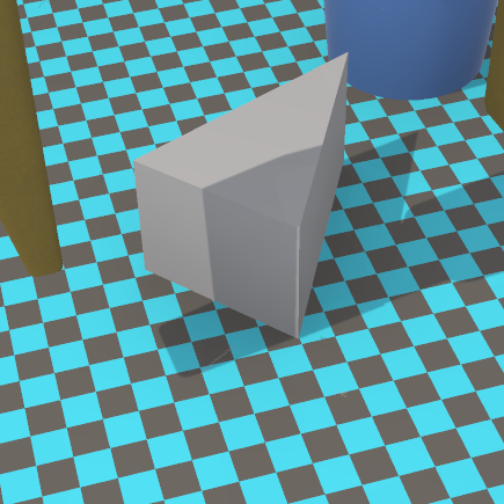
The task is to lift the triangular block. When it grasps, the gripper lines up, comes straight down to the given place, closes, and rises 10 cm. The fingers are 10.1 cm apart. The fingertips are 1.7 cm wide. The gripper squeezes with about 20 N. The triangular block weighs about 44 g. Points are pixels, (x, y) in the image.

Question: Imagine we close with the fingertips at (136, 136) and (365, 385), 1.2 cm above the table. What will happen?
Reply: It's held firmly, and lifts cleanly.
